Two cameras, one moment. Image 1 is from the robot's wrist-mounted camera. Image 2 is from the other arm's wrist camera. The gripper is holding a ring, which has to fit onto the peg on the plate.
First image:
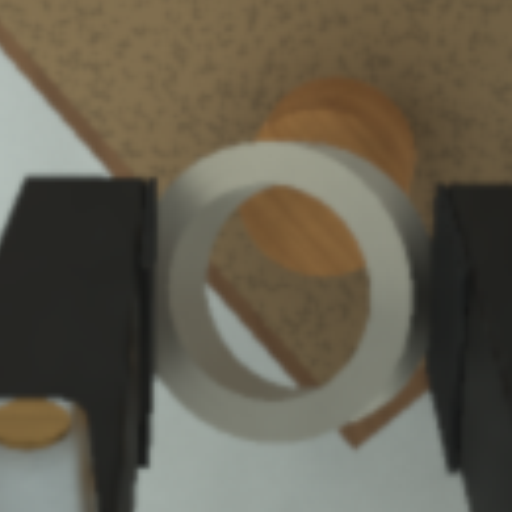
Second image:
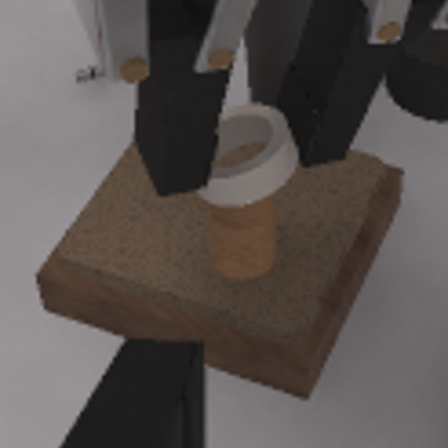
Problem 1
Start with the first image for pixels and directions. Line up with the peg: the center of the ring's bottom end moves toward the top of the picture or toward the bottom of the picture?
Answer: up
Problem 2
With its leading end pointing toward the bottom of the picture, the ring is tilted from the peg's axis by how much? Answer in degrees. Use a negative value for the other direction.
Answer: 11
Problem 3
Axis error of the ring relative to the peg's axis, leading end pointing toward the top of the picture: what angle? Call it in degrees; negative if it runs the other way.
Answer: -11
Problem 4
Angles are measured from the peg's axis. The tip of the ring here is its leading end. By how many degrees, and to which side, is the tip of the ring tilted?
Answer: 13° to the right
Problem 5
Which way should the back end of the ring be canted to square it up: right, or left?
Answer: It should be canted right.
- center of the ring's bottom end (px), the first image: (301, 284)
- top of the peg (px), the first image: (320, 193)
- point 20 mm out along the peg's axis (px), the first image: (296, 252)
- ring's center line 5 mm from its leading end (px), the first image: (280, 288)
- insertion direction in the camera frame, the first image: [0.16, -0.10, 0.98]
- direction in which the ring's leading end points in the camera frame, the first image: [0.38, 0.10, 0.92]
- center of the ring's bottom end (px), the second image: (246, 168)
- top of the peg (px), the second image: (241, 204)
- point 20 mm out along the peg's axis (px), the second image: (238, 138)
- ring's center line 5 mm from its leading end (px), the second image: (239, 150)
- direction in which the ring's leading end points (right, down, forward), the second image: [0.27, 0.71, 0.66]
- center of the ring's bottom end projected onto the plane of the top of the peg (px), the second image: (248, 216)
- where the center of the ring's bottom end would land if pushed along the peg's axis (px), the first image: (319, 238)
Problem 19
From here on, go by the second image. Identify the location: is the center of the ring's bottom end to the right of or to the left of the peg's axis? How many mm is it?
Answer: right, 1.4 mm
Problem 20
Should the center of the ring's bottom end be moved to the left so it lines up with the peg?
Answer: yes
